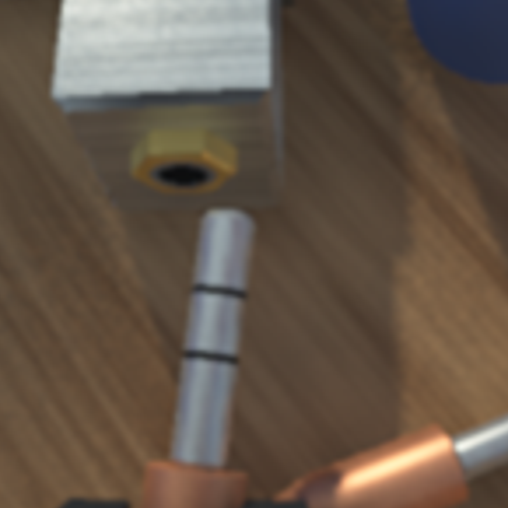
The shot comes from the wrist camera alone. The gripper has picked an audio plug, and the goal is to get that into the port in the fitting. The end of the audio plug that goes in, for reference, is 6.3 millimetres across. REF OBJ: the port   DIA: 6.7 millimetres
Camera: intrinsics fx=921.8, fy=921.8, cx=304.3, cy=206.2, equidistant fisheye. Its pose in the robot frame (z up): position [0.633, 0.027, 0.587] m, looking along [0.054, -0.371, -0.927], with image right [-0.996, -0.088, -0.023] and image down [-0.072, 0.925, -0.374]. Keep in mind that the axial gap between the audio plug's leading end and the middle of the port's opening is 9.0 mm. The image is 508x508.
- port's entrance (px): (183, 175)
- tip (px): (229, 214)
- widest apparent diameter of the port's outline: 51 px
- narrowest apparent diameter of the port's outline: 21 px
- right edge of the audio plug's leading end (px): (248, 216)
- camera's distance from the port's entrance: 12.1 cm
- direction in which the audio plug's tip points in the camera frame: [0.11, -0.97, 0.22]
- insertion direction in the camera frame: [-0.02, -0.93, 0.37]
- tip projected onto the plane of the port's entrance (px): (230, 145)

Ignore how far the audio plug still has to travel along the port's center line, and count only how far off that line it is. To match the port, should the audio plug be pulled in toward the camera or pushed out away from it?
Pushed out

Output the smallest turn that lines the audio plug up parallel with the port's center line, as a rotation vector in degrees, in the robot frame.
[9, 1, 8]

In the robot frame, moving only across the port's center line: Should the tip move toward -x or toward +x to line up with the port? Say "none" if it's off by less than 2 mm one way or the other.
+x

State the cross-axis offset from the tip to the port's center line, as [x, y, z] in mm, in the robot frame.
[7.0, 0.8, -8.5]

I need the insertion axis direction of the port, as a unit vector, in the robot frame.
[0.11, -0.99, 0.00]

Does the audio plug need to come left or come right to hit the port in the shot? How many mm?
Left, 5.9 mm

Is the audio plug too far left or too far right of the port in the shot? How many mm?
Right, 5.9 mm

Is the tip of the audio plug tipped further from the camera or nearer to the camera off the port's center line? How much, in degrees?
nearer, 10 degrees

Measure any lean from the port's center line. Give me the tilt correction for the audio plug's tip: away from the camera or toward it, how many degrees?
Away from the camera, 10°
